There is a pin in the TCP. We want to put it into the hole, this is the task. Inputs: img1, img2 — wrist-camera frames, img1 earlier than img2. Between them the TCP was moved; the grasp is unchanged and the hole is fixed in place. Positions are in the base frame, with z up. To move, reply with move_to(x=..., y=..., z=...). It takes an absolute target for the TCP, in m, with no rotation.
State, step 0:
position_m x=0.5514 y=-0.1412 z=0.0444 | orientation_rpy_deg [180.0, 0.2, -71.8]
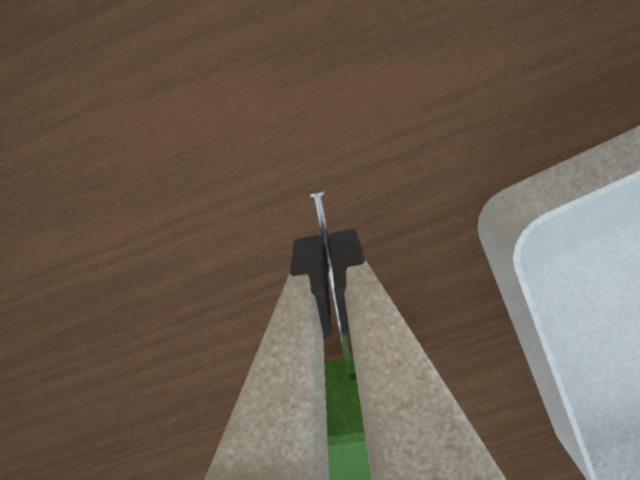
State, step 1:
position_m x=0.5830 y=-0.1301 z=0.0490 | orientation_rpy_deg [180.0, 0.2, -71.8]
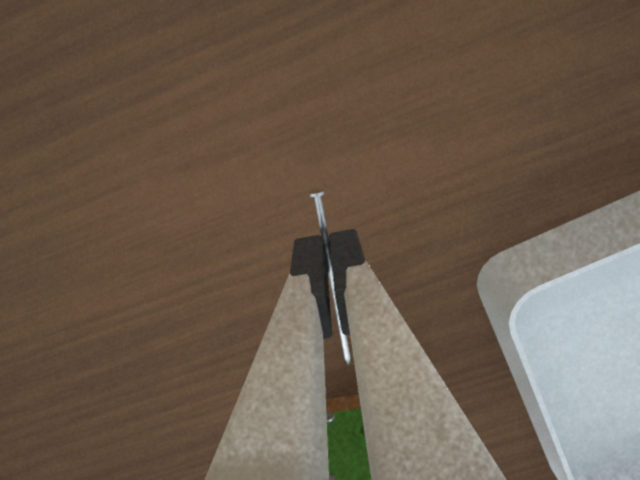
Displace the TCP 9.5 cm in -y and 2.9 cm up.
move_to(x=0.5830, y=-0.2251, z=0.0780)

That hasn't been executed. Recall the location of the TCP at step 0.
x=0.5514 y=-0.1412 z=0.0444
